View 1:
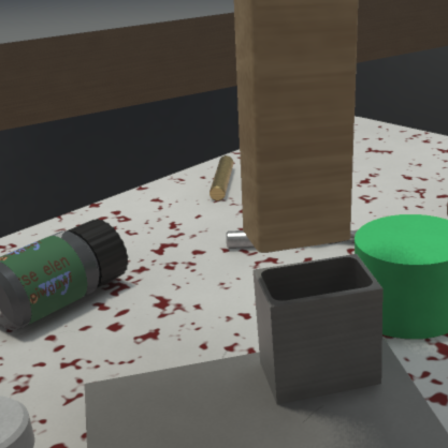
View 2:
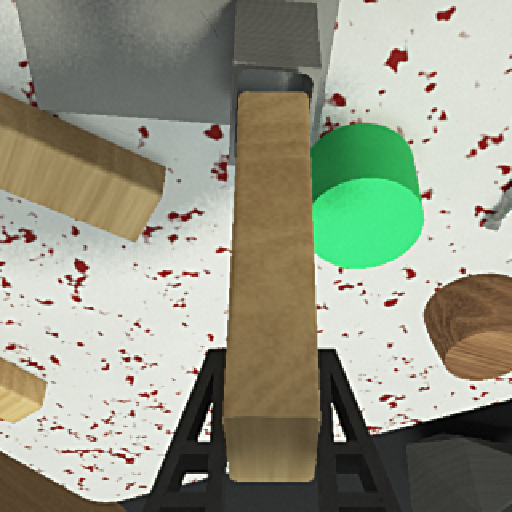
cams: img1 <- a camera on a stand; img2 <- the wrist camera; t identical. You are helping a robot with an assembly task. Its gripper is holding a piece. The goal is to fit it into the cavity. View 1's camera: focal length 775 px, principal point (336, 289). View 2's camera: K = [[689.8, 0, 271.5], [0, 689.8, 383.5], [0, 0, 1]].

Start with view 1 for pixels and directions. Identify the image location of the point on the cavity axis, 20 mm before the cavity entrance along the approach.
(313, 209)
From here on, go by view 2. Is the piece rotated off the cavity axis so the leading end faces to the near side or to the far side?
near side
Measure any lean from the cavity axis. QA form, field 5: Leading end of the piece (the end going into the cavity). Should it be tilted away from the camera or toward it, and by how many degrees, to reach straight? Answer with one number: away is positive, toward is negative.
2°
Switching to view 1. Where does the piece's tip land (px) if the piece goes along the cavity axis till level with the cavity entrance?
(298, 280)
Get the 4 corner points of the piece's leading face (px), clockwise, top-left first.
(241, 229), (329, 216), (352, 239), (259, 254)
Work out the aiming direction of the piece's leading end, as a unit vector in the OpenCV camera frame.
[-0.02, 0.88, 0.48]
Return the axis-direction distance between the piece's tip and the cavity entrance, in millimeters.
14 mm
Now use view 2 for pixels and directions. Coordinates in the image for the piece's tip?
(273, 137)
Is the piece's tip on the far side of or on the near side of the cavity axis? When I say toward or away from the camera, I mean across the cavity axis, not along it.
near side
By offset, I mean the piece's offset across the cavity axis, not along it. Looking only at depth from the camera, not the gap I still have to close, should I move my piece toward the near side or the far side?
Toward the far side.
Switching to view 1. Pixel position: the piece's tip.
(296, 234)
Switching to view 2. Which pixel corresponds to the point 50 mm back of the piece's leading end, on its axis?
(272, 299)
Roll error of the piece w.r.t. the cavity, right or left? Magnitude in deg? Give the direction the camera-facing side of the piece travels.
left, 5 deg
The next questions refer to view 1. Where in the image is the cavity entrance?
(316, 277)
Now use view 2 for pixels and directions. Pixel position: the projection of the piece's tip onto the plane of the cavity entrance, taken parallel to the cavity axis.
(273, 103)
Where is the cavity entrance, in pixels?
(271, 121)
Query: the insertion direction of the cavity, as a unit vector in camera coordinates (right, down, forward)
[0.00, -0.82, 0.57]
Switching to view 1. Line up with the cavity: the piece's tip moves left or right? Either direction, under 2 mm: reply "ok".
right
